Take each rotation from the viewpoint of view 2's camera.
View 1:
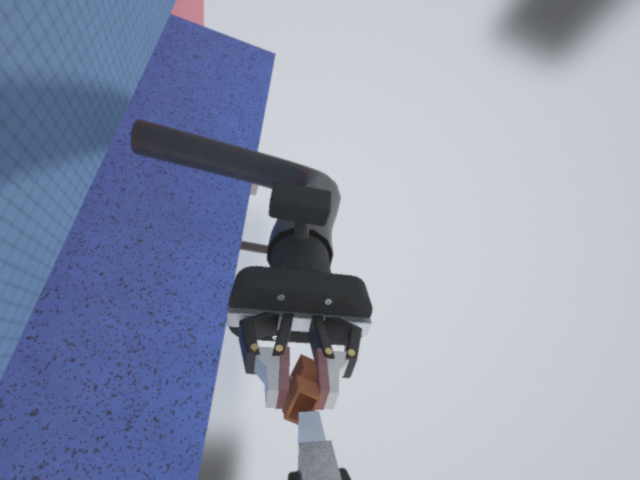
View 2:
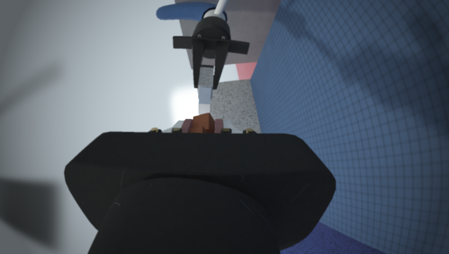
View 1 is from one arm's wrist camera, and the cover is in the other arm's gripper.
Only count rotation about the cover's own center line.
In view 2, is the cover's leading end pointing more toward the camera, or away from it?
Away
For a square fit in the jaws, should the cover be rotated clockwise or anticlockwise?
Clockwise
